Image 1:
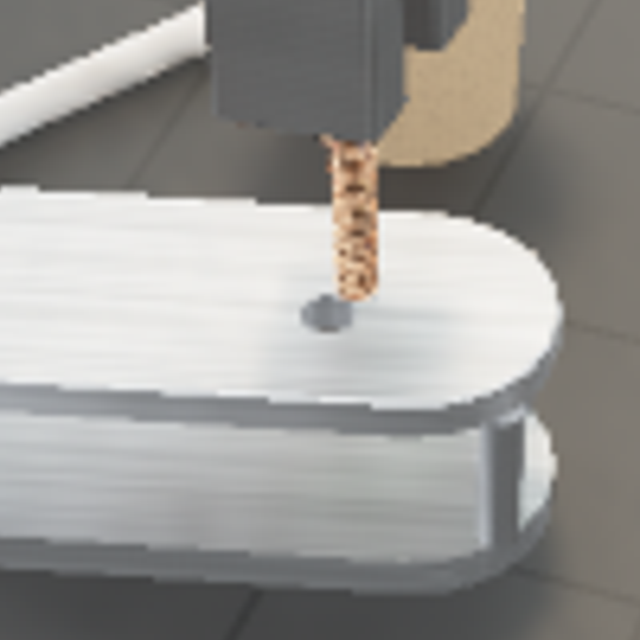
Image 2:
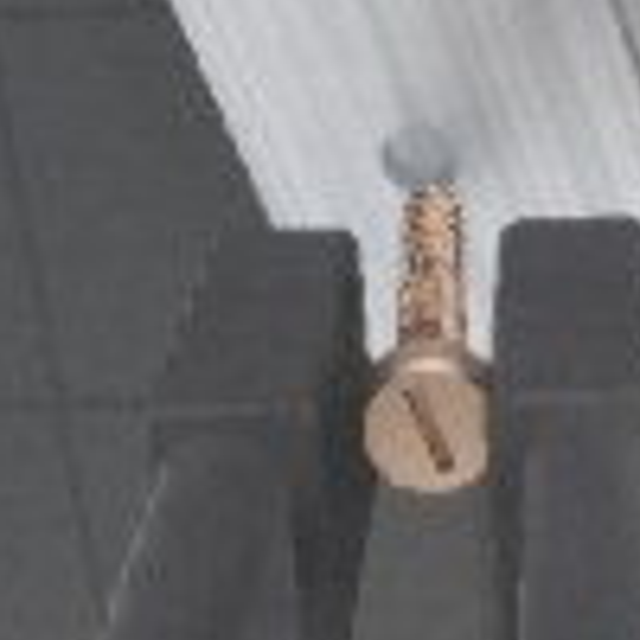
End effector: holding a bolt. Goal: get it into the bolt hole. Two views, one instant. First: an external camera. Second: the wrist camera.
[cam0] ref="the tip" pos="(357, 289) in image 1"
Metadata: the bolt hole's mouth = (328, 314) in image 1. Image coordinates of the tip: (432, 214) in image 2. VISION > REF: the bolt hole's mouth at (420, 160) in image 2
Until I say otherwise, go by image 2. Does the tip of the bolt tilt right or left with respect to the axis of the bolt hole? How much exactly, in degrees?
Left, 6°

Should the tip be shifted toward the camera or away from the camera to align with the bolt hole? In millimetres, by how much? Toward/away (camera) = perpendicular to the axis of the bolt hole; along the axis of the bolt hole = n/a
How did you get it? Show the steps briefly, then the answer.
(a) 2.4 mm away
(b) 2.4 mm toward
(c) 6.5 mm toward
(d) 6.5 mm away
Image 2: tip at (432, 214), bolt hole at (420, 160)
Image 1: tip at (357, 289), bolt hole at (328, 314)
Let g be the gap along the axis, d the offset away from image 2's camera, and s the offset to the right in image 2
s ≈ 2.1 mm
In image 2 it looks 3.7 mm out along the axis: 0.44 g + 0.9 d - 0.01 s = 3.7
In image 1 it looks 2.6 mm out along the axis: 0.75 g - 0.44 d + 0.49 s = 2.6
Solving: g = 3.5 mm, d = 2.4 mm
Final answer: b

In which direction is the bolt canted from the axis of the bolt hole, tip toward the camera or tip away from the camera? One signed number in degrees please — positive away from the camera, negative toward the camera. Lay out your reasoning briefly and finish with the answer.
If it were straight, the bolt would be seen about 28° from end-on
It's seen about 21° from end-on
Its back end leans 28 - 21 = 7° toward the camera, so its tip points away from the camera
Final answer: 7
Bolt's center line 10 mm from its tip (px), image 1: (355, 211)
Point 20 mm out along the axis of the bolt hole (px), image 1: (327, 172)
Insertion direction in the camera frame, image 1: [0.00, 0.77, 0.64]
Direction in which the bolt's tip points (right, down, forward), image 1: [0.02, 0.86, 0.52]
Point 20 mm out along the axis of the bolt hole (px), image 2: (383, 279)
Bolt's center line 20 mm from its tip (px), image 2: (431, 318)
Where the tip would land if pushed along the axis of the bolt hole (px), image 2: (438, 194)
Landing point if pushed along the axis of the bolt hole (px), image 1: (357, 314)
